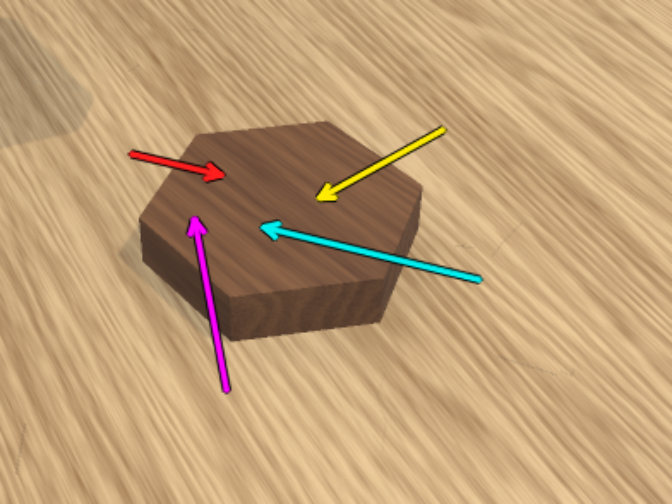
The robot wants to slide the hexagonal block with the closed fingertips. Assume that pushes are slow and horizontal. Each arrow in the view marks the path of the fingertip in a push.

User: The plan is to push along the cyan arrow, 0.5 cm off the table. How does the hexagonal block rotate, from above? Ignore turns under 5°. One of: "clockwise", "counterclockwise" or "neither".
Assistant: neither
